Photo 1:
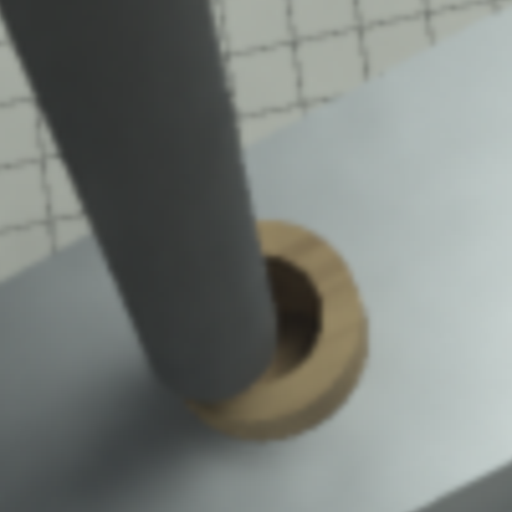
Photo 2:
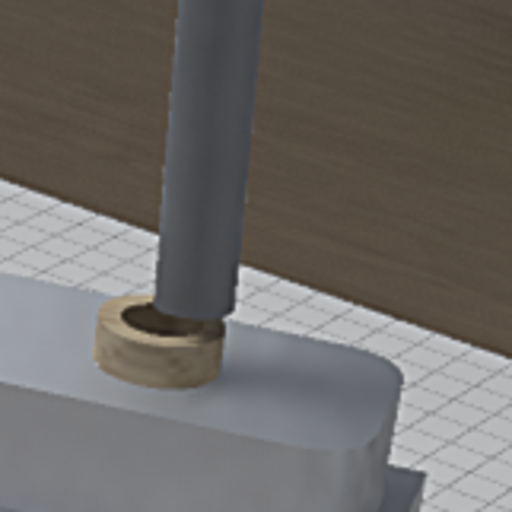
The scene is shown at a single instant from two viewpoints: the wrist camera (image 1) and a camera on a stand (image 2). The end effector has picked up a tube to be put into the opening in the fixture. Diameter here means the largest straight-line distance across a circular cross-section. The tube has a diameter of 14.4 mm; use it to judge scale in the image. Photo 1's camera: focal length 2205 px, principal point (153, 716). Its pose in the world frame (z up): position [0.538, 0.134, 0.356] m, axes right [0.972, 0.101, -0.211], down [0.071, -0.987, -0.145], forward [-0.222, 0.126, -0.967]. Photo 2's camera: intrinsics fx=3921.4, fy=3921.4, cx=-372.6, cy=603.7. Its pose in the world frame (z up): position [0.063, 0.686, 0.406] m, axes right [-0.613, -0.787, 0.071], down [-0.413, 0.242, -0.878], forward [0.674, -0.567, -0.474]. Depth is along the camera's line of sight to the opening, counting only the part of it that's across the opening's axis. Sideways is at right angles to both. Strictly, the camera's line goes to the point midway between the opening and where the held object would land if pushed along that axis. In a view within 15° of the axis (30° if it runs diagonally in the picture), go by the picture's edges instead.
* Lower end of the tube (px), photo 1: (210, 336)
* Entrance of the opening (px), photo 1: (256, 319)
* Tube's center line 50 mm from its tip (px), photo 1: (158, 170)
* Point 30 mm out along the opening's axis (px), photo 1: (203, 218)
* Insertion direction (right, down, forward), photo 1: [0.21, 0.15, 0.97]
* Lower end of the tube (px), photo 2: (194, 306)
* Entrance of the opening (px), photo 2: (162, 319)
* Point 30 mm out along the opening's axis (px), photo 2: (185, 161)
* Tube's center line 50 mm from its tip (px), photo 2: (219, 27)
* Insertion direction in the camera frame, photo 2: [-0.07, 0.88, 0.47]
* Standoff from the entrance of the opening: 3.6 mm
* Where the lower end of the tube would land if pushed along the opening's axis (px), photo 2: (191, 324)
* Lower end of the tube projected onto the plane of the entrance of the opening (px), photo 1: (216, 346)

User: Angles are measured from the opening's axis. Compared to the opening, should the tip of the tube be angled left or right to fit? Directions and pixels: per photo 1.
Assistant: Right.

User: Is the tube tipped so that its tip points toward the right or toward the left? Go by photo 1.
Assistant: Its tip points toward the left.

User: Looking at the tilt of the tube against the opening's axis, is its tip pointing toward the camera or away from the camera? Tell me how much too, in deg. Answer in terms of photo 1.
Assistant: Away, 4 degrees

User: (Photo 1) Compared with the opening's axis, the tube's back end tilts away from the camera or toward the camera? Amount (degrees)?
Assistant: Toward, 4 degrees

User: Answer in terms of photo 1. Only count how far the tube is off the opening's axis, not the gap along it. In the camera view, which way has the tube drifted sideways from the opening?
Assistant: To the left

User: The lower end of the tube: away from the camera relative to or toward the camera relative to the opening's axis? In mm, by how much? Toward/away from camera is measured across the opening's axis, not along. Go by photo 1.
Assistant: Toward, 0.4 mm

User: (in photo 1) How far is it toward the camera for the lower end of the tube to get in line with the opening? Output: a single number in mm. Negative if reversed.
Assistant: -0.4

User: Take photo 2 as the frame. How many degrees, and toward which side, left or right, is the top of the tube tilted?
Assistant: 3 degrees, left
